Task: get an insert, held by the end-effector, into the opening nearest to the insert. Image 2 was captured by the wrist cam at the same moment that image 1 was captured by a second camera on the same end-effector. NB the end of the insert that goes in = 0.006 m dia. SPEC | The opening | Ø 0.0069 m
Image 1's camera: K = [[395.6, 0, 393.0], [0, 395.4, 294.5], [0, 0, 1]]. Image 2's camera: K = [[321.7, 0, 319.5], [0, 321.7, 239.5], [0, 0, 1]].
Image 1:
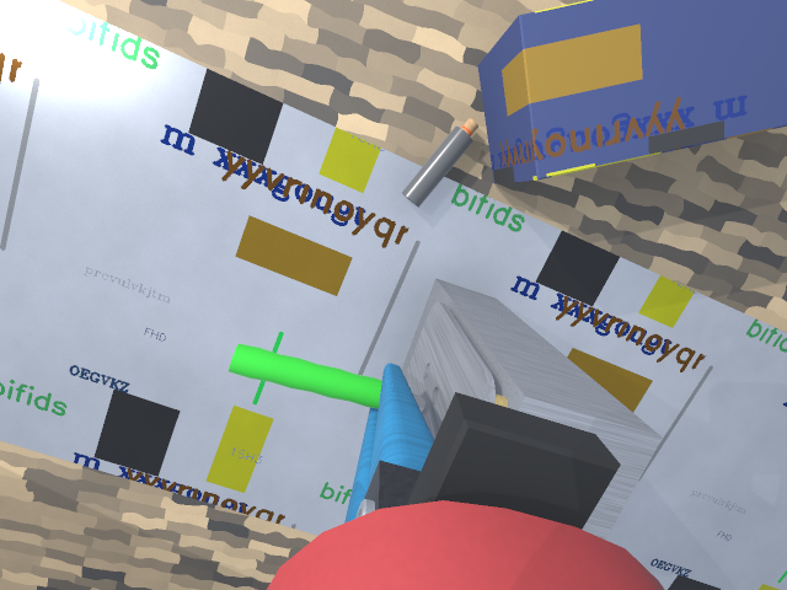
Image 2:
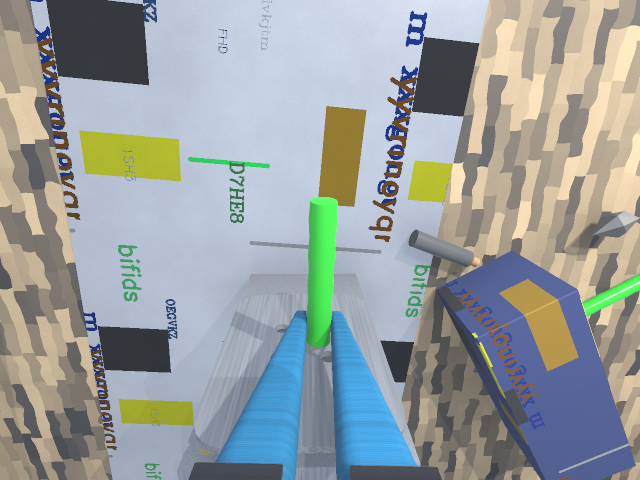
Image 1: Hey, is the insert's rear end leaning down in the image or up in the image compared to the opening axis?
Down

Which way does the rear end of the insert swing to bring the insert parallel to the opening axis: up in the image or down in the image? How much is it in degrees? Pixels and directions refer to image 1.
Up, 2°

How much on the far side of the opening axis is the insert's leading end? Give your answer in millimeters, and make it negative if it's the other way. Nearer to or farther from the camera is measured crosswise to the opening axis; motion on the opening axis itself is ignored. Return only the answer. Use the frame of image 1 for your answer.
+1.6

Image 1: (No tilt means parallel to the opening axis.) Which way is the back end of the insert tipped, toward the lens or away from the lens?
Toward the lens

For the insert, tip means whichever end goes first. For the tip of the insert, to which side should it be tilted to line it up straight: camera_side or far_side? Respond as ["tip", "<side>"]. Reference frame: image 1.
["tip", "camera_side"]

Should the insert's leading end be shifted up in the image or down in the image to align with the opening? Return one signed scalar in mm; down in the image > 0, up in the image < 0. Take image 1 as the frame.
-3.9

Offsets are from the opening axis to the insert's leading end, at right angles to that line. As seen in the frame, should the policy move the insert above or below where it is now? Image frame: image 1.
Above
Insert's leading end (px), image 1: [422, 405]
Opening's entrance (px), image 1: [434, 396]
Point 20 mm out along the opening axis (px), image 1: [378, 380]
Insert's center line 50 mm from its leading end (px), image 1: [277, 368]
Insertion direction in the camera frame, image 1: [0.94, 0.30, 0.13]
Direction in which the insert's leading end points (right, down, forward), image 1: [0.93, 0.29, 0.22]
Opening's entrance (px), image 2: [327, 356]
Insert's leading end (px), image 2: [317, 351]
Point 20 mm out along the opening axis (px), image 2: [329, 313]
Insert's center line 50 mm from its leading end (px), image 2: [322, 238]
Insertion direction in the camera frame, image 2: [-0.02, 0.94, 0.33]
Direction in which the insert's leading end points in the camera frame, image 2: [-0.03, 0.91, 0.41]
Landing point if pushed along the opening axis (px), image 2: [317, 357]
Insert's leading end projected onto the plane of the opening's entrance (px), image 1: [430, 407]
